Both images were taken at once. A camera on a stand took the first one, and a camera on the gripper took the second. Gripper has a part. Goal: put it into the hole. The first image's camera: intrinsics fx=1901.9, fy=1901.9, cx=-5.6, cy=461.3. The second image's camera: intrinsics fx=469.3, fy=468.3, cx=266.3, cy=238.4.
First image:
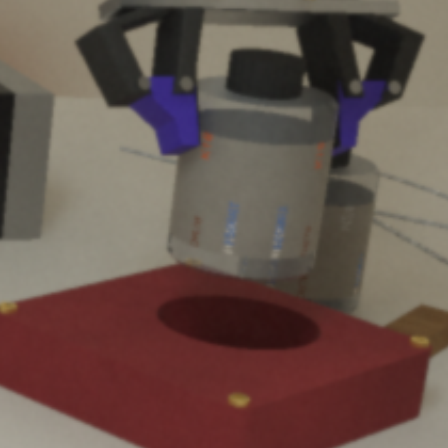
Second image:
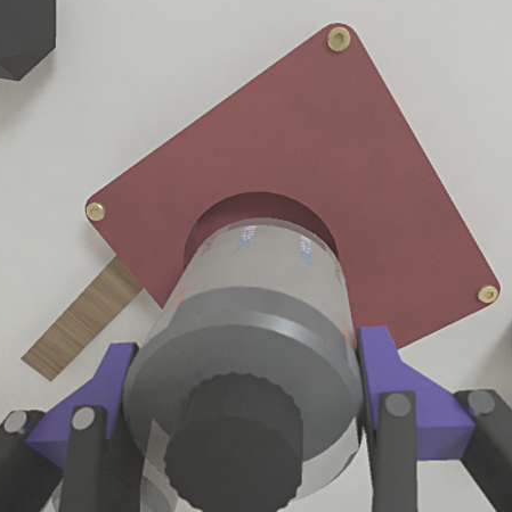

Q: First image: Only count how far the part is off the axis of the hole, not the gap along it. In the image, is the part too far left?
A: Yes
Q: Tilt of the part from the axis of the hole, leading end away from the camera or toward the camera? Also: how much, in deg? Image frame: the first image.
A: 0°
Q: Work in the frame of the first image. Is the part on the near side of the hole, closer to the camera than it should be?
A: Yes
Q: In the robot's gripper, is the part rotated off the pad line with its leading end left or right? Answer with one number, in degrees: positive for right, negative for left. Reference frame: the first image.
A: 0
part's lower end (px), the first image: [239, 260]
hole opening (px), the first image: [238, 321]
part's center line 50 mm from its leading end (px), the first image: [259, 120]
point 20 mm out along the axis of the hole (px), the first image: [246, 268]
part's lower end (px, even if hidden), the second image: [265, 290]
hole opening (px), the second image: [260, 267]
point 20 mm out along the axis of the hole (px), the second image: [254, 292]
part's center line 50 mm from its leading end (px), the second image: [246, 392]
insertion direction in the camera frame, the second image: [0.08, -0.36, 0.93]
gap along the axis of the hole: 23.3 mm
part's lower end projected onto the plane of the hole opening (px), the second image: [270, 261]
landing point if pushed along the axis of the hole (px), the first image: [230, 323]
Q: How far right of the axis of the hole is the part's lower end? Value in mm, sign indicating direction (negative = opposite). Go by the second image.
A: +3.3
